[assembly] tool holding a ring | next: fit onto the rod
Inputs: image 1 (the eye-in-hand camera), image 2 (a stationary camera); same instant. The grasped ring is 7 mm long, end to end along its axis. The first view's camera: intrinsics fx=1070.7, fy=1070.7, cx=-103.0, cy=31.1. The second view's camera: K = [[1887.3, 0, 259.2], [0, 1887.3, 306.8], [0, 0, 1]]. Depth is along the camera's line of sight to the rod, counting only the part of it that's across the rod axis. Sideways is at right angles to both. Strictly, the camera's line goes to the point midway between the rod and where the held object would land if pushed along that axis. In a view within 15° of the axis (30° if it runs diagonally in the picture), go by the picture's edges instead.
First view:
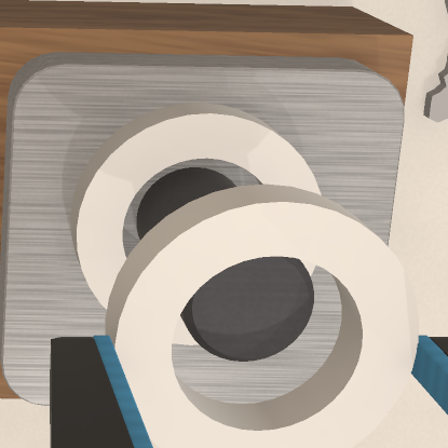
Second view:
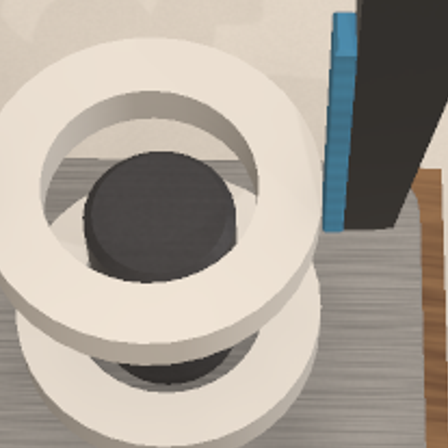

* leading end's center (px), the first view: (250, 321)
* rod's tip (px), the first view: (250, 305)
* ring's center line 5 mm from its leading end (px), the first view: (262, 338)
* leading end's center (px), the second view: (150, 210)
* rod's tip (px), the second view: (158, 213)
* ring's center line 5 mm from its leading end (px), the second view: (149, 191)
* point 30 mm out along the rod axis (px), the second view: (145, 87)
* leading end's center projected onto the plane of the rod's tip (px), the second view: (152, 220)
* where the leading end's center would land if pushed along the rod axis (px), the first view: (244, 312)
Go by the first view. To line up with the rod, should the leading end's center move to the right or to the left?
right
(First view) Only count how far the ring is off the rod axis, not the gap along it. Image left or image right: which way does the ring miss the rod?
Image left
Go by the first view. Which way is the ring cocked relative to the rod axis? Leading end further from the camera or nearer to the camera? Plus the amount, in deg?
1° nearer
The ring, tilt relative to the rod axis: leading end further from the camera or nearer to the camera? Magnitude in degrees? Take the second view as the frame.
1° further
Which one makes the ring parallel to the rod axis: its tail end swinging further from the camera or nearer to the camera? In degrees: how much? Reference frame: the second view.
1° further
